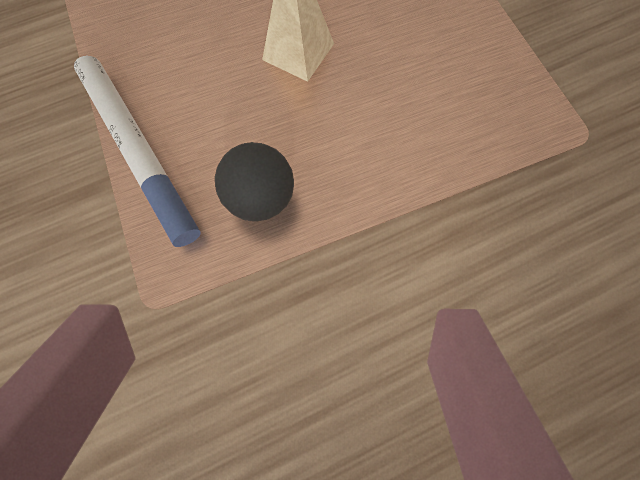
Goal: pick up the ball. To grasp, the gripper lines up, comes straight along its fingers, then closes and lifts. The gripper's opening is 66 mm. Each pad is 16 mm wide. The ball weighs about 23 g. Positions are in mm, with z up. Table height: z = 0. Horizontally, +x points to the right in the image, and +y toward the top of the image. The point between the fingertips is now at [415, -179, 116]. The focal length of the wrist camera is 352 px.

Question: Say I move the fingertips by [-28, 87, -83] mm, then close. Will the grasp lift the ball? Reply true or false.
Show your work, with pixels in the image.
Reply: Open fingertips: [186, 162] and [314, 162]
Their height above the table: 33 mm
Way in: clear.
The fingers overlap it by 16 mm from their tips.
Width at the pads: 38 mm
Once gripped, the pads press on it about 30° from head-on.
Weight: about 23 g
Center of mass: [255, 182]
The pads can hold that.
Answer: true

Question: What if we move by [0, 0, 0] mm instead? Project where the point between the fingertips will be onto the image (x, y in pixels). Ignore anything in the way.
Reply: [278, 334]

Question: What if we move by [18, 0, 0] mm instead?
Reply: [360, 335]

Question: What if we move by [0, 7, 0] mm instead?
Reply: [279, 301]

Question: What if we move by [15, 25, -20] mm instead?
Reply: [341, 248]

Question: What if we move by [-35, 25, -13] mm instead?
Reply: [158, 242]

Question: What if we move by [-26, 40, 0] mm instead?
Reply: [181, 169]

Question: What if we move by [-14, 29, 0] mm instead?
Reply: [222, 210]

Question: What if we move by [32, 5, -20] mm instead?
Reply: [406, 318]
